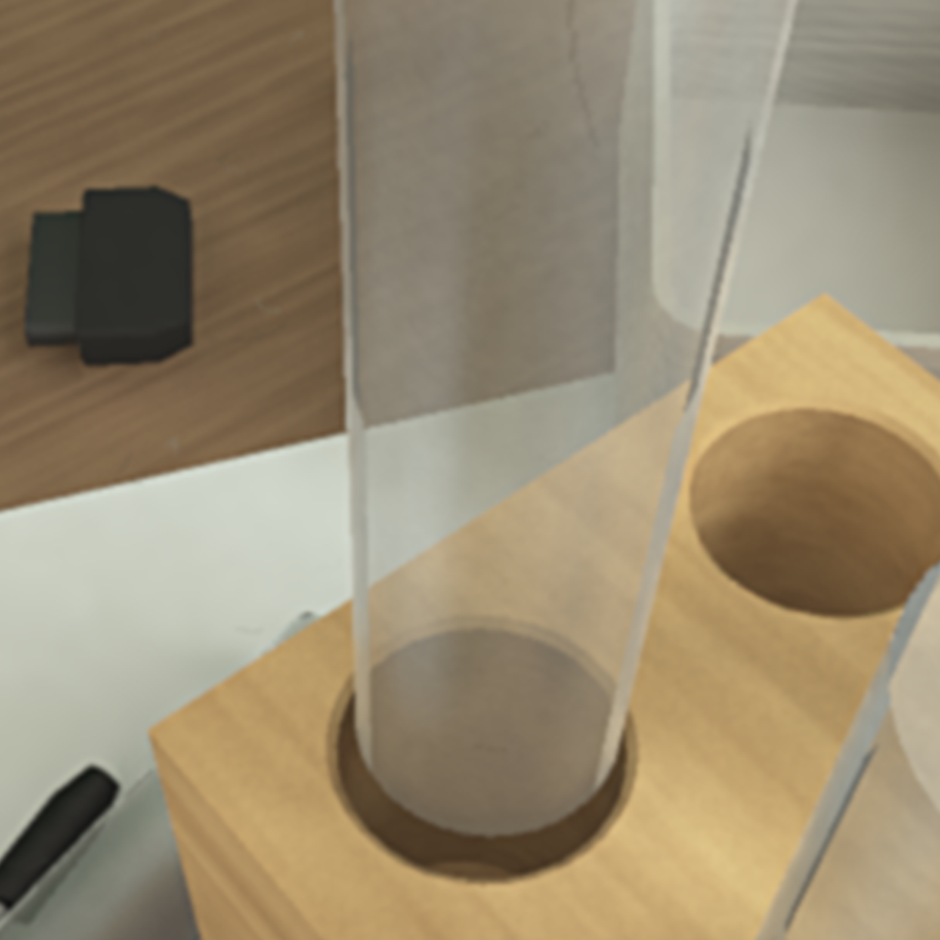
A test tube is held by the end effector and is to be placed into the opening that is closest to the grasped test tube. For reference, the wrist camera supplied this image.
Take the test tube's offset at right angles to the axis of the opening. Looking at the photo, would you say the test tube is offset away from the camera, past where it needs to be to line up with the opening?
Yes
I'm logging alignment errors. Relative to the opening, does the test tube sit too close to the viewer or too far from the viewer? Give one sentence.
It sits too far from the viewer.
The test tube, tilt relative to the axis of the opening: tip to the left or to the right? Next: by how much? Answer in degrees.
Left, 1°
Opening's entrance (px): (482, 743)
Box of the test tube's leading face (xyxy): [369, 626, 605, 829]
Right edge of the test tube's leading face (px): (605, 734)
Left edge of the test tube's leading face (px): (369, 713)
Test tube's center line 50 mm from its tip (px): (534, 265)
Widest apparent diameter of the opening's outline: 292 px
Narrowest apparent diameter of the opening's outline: 250 px
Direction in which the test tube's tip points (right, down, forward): [-0.01, 0.52, 0.85]
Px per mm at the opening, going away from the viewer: 10.4
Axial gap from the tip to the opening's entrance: 1.4 mm
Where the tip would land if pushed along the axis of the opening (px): (486, 732)
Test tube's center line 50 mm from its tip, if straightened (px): (526, 264)
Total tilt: 1°
